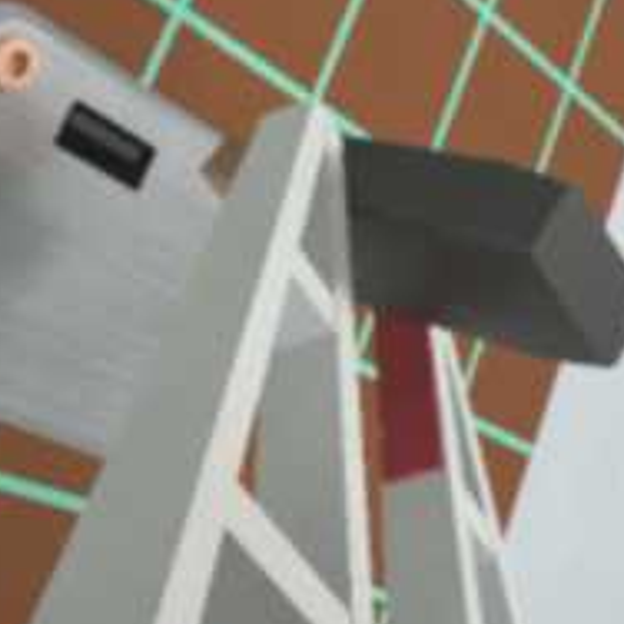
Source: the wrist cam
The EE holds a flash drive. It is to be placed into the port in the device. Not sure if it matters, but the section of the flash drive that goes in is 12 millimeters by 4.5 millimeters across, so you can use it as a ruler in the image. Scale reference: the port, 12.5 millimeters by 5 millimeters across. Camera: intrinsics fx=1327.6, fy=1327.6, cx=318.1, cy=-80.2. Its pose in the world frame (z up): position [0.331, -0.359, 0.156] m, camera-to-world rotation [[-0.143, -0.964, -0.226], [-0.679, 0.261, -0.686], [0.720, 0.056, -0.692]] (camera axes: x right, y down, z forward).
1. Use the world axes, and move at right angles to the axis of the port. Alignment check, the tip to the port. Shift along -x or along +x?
+x
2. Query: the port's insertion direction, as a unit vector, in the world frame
[0.00, 0.00, -1.00]
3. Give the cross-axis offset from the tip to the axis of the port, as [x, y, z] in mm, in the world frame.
[2.6, 2.3, 0.0]
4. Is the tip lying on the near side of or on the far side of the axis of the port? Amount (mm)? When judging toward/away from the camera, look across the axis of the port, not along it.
Far side, 3.4 mm
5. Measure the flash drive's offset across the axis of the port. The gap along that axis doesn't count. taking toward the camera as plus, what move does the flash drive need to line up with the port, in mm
+3.4 mm
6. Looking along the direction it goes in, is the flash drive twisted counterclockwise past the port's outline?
No.
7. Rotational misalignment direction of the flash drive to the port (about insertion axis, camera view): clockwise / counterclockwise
clockwise
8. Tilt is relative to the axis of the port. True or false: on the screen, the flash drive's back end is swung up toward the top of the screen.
True
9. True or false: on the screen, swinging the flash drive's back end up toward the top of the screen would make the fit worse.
True
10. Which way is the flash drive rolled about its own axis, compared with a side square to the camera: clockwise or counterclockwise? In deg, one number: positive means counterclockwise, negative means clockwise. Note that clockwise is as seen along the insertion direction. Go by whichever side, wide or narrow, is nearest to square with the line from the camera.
-31
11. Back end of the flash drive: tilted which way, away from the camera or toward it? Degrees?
Toward the camera, 6°
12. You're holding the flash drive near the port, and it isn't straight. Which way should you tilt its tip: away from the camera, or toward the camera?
toward
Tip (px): (247, 195)
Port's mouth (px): (107, 146)
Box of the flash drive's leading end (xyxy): [196, 133, 294, 257]
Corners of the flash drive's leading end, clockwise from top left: (227, 133), (294, 220), (267, 257), (196, 170)
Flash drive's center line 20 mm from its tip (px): (399, 232)
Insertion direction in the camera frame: [-0.72, -0.06, 0.69]
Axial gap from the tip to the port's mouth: 17.4 mm
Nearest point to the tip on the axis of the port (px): (224, 180)
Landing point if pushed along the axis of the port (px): (129, 161)
